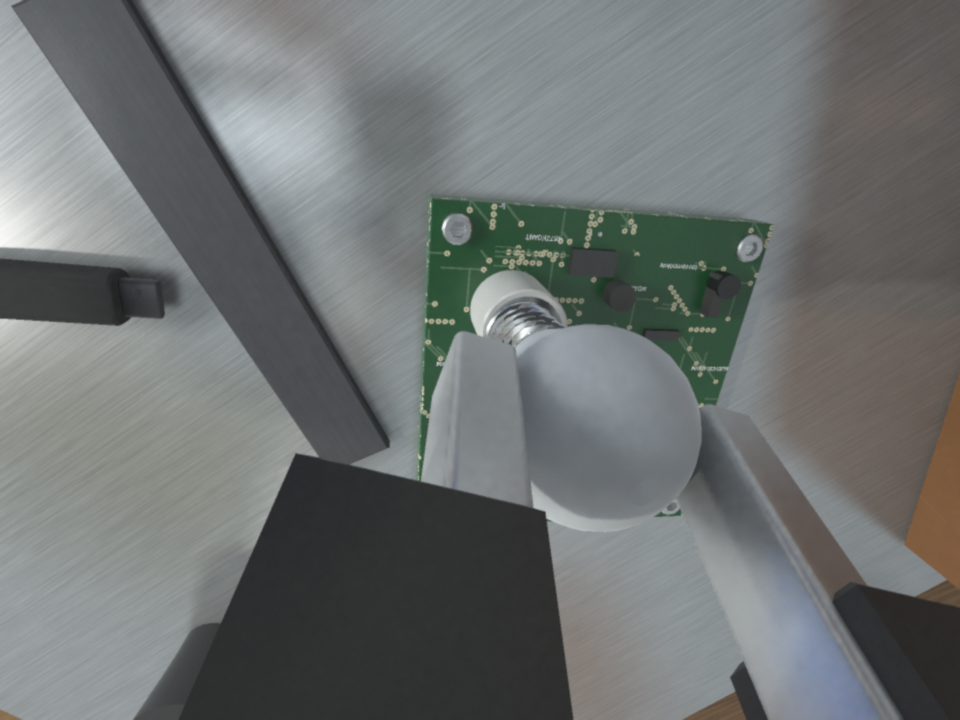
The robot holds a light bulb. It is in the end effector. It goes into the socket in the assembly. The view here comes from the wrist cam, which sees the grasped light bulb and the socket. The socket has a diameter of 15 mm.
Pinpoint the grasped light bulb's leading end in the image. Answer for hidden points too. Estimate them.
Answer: (518, 334)

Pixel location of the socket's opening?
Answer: (524, 333)

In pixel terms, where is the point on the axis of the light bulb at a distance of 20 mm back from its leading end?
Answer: (560, 387)

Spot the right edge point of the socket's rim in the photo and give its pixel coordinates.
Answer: (561, 331)

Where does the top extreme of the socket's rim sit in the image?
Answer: (526, 296)

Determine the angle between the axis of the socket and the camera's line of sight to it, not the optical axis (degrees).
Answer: 26

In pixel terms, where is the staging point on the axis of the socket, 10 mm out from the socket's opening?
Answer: (538, 353)

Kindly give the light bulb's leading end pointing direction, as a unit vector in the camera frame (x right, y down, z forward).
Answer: [-0.25, -0.43, 0.87]

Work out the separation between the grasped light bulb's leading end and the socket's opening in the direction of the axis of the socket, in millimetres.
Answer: 4

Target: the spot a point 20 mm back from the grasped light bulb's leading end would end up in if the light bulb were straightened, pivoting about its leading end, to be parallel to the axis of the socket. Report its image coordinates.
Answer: (548, 383)

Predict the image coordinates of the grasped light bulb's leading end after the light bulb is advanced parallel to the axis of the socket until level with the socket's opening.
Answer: (514, 327)

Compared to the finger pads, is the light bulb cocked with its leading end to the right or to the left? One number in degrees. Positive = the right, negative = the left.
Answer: -11

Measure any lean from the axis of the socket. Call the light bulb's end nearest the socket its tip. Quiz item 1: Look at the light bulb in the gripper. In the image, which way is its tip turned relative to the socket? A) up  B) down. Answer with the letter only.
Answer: A

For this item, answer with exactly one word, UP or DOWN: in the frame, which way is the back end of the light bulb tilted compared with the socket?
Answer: DOWN

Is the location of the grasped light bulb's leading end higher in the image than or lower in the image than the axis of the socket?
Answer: higher

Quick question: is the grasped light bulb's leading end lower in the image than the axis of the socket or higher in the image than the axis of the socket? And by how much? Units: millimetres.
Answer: 1 mm higher

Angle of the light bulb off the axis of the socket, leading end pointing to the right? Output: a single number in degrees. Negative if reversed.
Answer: -6

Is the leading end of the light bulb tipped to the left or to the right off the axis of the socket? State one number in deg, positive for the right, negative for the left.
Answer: -6
